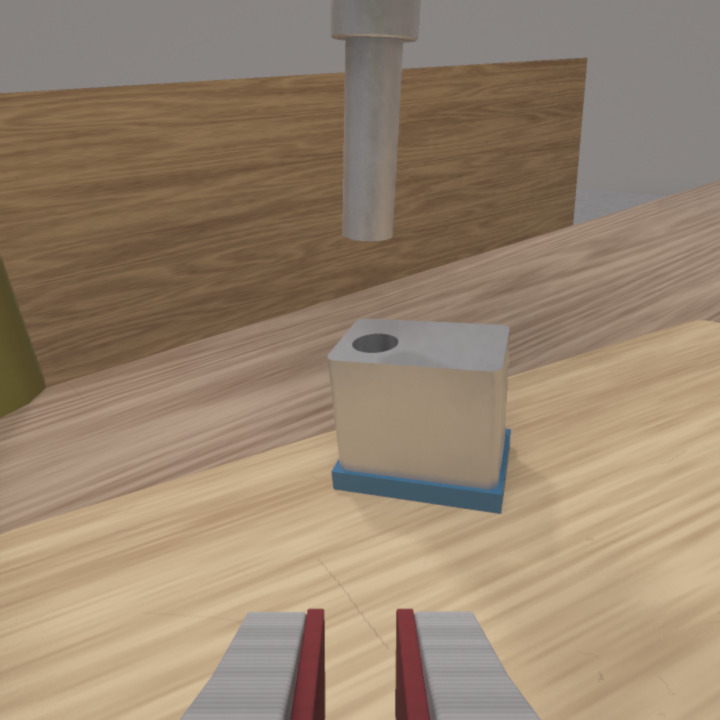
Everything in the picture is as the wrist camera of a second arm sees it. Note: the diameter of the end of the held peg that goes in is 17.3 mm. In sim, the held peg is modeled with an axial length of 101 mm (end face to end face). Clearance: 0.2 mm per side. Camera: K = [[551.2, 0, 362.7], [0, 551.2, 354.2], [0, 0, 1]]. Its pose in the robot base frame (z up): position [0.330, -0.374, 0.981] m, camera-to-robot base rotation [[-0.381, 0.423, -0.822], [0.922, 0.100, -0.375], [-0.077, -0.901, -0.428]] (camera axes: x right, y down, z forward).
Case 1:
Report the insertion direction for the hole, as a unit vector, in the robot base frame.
[0.00, 0.00, -1.00]

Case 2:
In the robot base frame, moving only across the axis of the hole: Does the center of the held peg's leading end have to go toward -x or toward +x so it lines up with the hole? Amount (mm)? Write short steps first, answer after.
Move to the right ≈ -0.1 mm, along [-0.39, 0.92, 0.00]
Move further from the camera ≈ 0.1 mm, along [-0.92, -0.39, 0.00]
x: -0.1 × -0.39 + 0.1 × -0.92 = -0.1 mm
=> 0.1 mm -x

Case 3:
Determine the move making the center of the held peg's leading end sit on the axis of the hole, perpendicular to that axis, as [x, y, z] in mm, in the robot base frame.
[0.0, -0.1, 0.0]

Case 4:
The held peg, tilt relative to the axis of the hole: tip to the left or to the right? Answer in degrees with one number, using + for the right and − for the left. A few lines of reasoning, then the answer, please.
Tip at [367, 234]
50 mm back along its center line: [373, 71]
If it were straight, that would be at [355, 71]
The difference has a component of 17.8 px to the right
At about 3.29 px/mm, that's 17.8 / 3.29 = 5.4 mm
Its top leans asin(5.4 / 50) = 6° that way, so its tip points to the left
=> -6

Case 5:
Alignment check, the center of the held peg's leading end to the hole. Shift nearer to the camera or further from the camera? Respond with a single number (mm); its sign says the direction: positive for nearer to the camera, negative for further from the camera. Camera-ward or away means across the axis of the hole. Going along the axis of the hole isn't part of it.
-0.1

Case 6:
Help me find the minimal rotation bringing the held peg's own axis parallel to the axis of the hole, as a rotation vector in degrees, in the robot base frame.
[6, 2, 0]
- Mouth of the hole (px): [375, 342]
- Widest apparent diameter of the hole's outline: 47 px
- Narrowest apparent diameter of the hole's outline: 19 px
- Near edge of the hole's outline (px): [376, 352]
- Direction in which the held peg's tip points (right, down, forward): [-0.03, 0.90, 0.44]
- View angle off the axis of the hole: 66 degrees
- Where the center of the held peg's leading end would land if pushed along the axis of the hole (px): [375, 342]
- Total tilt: 6 degrees
